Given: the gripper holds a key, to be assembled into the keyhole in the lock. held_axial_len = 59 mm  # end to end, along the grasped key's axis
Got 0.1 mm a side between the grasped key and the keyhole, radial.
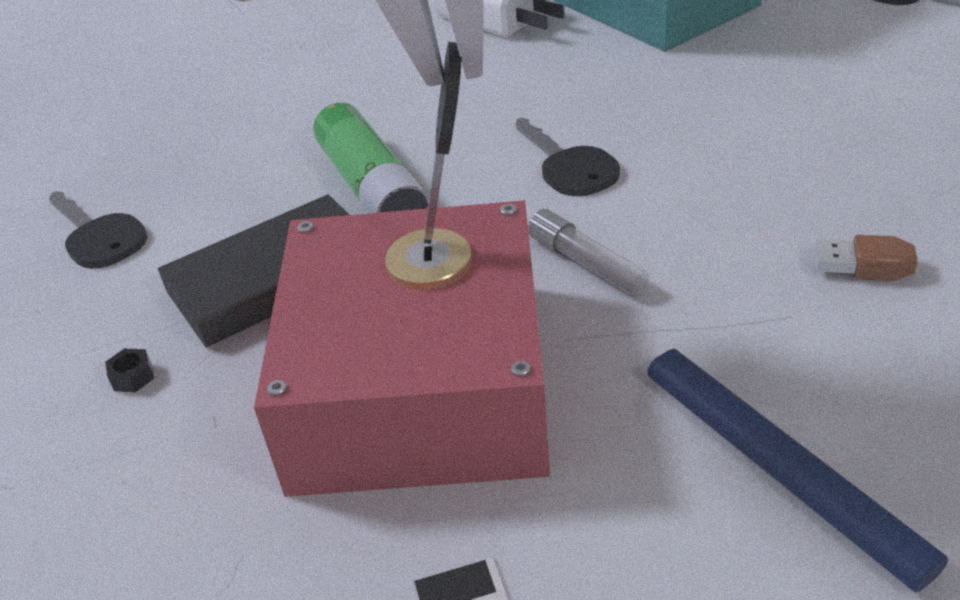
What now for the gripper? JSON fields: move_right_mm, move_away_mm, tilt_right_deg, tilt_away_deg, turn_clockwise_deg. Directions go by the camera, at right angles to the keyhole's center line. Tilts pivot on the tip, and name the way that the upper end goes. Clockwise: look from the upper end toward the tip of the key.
{"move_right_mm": -0.3, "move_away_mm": -3.8, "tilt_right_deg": -14, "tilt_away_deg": -3, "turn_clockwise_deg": 0}
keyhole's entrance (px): [427, 253]
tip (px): [427, 241]
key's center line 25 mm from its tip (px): [438, 166]
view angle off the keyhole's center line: 52 degrees
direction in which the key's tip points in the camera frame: [-0.15, 0.80, 0.58]
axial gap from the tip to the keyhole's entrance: 0.0014 m
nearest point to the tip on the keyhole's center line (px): [427, 249]
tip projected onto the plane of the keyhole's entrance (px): [427, 245]
